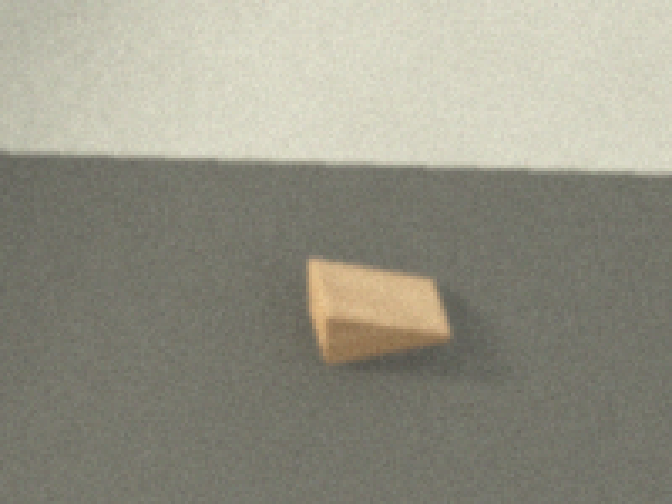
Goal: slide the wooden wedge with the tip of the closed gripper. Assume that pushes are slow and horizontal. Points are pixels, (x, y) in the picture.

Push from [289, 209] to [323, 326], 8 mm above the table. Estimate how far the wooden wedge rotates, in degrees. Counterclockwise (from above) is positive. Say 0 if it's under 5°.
44
